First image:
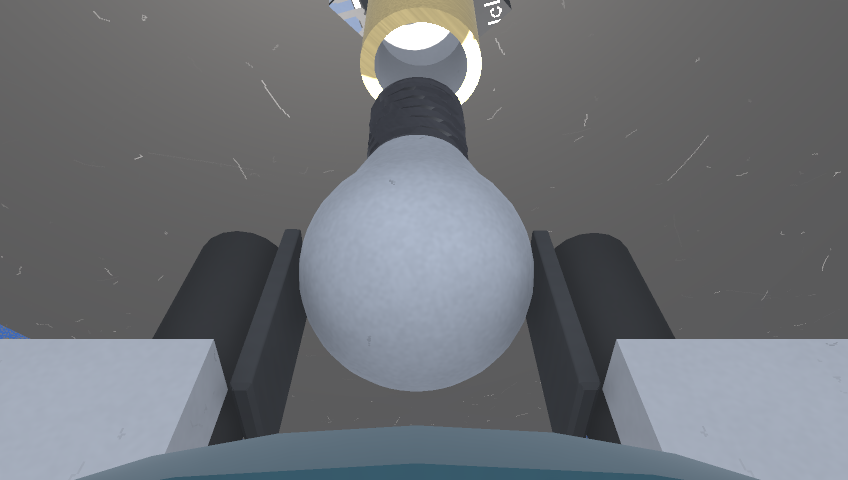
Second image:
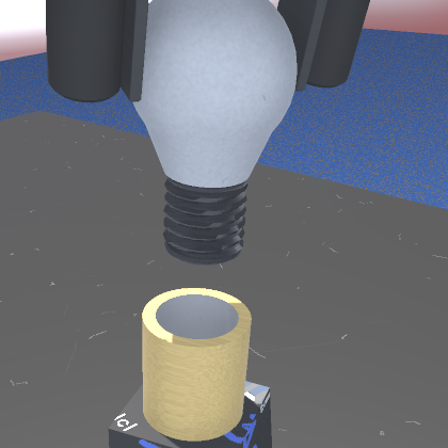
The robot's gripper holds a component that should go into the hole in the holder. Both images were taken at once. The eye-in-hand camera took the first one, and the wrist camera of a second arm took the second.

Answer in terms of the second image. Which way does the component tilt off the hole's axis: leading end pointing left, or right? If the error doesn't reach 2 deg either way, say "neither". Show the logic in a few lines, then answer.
Leading end at (203, 247)
30 mm back along its center line: (210, 105)
If it were straight, that would be at (210, 105)
The difference has a component of 0.0 px left
At about 5.34 px/mm, that's 0.0 / 5.34 = 0.0 mm
Its tail end leans asin(0.0 / 30) = 0° that way
So: neither
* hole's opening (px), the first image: (420, 67)
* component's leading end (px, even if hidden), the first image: (417, 116)
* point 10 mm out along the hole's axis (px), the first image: (421, 95)
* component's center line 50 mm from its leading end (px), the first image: (416, 360)
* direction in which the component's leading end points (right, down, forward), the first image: [-0.01, -0.74, 0.67]
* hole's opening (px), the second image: (197, 315)
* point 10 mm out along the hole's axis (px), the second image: (199, 276)
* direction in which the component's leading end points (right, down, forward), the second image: [-0.07, 0.84, 0.54]
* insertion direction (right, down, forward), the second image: [-0.07, 0.84, 0.54]
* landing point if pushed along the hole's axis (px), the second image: (199, 315)
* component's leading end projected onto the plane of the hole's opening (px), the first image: (417, 67)
